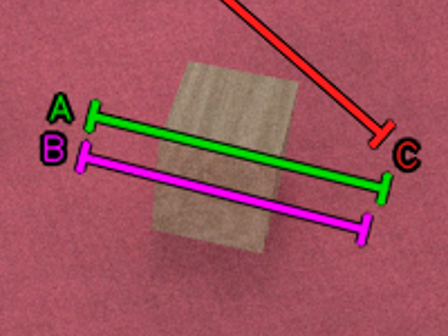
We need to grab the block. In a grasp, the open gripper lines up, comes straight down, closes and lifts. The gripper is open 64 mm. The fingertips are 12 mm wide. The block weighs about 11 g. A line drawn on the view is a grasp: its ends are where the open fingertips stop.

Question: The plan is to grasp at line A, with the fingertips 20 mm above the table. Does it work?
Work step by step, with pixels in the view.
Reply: Open fingertips: (92, 116) and (384, 188)
Way in: clear.
The fingers overlap it by 6 mm from their tips.
Width at the pads: 24 mm
Once gripped, the pads press on it head-on.
Weight: about 11 g
Center of mass: (225, 155), 6 mm horizontally from the middle of where it's gripped
The pads can hold that.
Answer: Yes.
